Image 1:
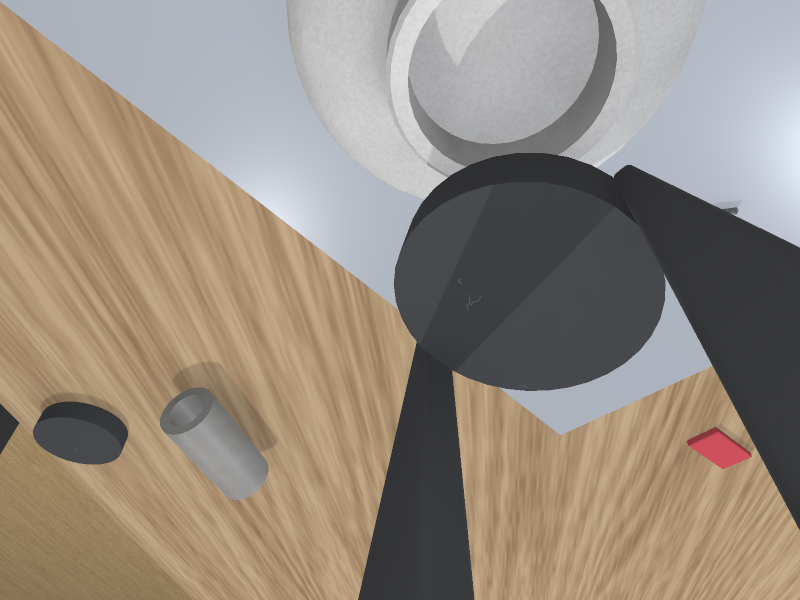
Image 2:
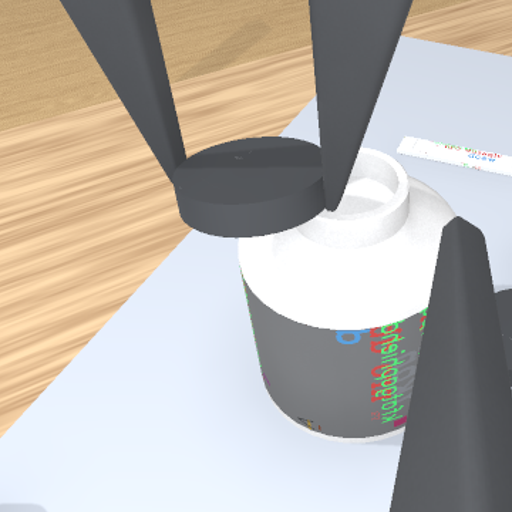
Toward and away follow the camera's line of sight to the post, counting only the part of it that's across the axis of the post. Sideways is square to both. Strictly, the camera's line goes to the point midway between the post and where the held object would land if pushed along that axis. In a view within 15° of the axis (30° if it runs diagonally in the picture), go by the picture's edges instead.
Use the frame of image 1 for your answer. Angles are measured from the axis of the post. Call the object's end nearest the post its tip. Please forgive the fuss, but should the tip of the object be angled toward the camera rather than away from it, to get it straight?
Yes
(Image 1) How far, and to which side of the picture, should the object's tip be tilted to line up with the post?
10.1° to the left
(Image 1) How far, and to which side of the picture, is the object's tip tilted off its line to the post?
10.1° to the right
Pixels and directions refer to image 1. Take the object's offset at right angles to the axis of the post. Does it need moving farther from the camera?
No.
